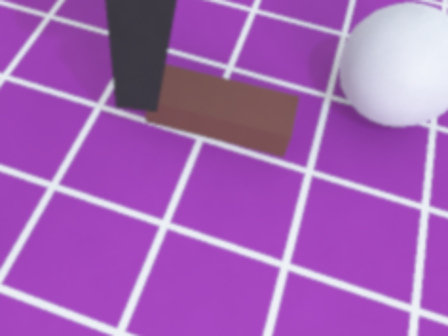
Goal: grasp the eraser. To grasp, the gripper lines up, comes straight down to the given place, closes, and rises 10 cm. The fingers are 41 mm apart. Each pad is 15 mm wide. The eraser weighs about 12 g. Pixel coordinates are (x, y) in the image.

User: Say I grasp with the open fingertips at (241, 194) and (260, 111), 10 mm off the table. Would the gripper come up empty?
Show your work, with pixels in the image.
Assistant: Way in: a finger hits the eraser at (281, 112).
Answer: Yes.
